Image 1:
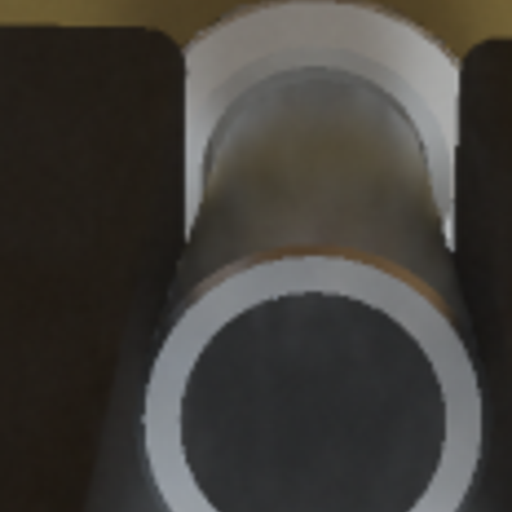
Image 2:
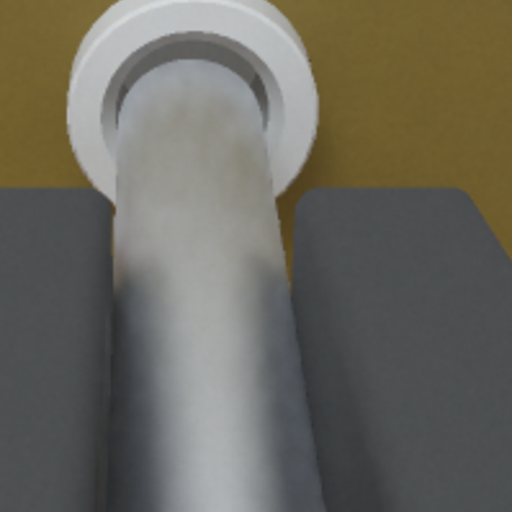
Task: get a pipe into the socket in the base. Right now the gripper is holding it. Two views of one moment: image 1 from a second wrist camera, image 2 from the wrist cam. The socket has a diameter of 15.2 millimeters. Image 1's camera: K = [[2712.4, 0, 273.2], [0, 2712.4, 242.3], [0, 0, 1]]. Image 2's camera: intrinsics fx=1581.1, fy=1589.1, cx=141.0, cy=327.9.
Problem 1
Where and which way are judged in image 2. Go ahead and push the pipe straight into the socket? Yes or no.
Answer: Yes. It's lined up and straight, so slide it straight in.
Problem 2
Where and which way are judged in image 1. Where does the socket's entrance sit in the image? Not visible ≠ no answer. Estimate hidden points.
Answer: (315, 183)
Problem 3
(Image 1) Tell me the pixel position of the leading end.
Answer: (319, 187)
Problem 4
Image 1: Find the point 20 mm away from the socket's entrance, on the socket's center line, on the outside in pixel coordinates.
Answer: (313, 227)
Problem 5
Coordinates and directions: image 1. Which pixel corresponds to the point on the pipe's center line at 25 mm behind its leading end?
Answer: (318, 244)
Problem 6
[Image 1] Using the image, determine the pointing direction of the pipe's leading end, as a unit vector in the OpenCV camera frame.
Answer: [0.02, -0.15, 0.99]
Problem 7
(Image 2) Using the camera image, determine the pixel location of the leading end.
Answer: (190, 127)
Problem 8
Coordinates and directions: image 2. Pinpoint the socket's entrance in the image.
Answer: (192, 119)
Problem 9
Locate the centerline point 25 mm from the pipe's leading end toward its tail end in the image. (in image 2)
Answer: (198, 250)
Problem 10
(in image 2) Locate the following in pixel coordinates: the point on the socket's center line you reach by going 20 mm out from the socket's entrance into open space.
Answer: (199, 212)
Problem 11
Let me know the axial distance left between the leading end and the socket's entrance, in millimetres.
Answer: 1.8 mm
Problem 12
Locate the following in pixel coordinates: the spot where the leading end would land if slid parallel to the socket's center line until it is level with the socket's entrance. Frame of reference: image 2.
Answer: (189, 119)
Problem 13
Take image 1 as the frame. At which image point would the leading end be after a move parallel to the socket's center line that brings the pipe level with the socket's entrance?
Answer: (319, 183)
